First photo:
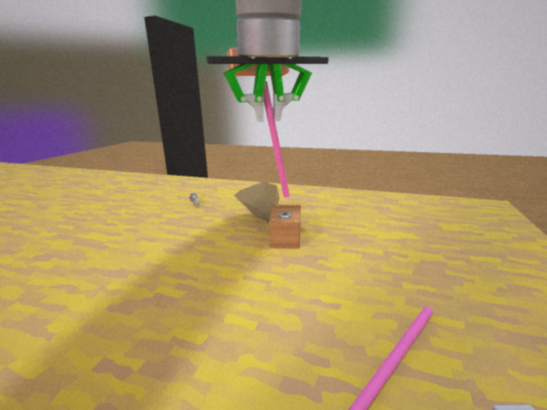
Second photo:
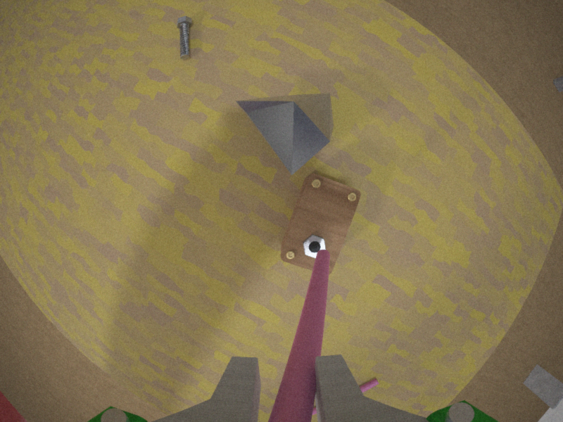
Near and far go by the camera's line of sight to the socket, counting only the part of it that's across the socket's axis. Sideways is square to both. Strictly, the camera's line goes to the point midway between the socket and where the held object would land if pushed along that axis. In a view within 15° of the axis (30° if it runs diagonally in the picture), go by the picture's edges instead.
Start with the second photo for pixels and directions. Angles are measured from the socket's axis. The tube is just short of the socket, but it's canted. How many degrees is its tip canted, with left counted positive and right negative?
-11°
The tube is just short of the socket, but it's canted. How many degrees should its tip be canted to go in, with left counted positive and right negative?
+11°
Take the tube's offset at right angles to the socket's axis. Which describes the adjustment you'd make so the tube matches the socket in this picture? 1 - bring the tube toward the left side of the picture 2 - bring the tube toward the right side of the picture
1
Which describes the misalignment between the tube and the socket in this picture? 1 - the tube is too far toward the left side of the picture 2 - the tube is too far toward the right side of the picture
2
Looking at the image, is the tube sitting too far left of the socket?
No
